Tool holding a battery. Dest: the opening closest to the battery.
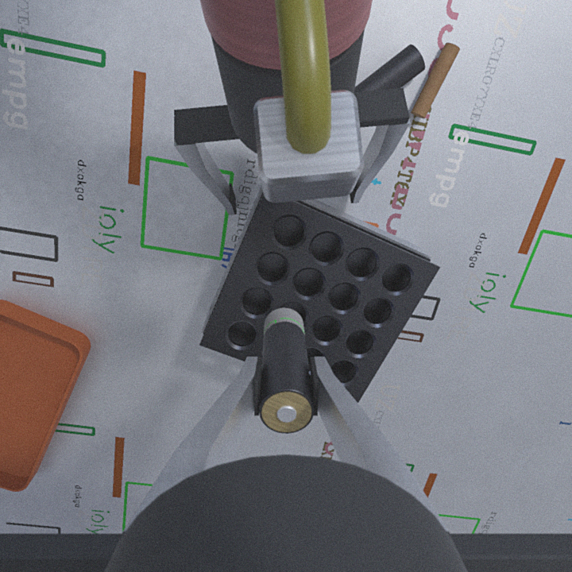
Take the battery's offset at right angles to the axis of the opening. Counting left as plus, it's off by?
-5 mm
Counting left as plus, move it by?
5 mm
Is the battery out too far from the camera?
Yes
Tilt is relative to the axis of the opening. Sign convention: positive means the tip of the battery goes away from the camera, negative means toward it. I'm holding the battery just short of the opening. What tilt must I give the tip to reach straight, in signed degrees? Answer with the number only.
1.7
